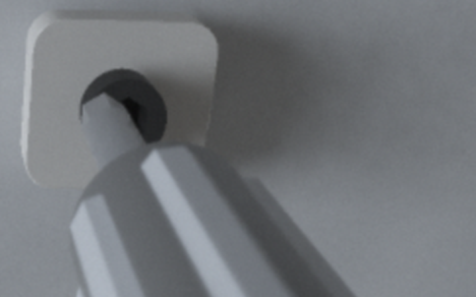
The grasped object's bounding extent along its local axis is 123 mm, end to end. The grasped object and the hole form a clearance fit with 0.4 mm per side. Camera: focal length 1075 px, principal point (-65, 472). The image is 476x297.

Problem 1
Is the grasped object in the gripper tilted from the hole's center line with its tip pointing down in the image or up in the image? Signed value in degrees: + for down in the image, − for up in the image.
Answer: -2

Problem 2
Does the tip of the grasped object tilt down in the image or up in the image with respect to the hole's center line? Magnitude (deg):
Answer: up, 2 deg

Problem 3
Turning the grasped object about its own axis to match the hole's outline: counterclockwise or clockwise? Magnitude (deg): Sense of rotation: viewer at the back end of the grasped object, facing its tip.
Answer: clockwise, 1 deg

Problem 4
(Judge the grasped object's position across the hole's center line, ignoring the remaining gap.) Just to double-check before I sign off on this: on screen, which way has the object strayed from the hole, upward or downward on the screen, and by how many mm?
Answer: Upward, 3.2 mm

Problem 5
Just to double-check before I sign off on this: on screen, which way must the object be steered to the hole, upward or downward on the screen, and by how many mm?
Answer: Downward, 3.2 mm

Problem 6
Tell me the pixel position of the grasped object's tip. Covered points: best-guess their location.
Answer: (101, 116)

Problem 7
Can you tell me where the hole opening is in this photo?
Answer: (126, 121)

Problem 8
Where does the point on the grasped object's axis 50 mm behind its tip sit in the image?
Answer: (149, 210)

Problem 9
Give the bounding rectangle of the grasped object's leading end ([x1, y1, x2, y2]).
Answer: [83, 97, 119, 134]

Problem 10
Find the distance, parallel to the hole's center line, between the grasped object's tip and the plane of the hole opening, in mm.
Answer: 10.4 mm

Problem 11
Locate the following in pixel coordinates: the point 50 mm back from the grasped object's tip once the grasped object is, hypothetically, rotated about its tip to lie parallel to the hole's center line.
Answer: (146, 196)

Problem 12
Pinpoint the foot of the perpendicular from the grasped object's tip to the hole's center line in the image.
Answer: (134, 134)

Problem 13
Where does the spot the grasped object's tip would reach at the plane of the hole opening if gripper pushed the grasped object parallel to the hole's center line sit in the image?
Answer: (94, 103)
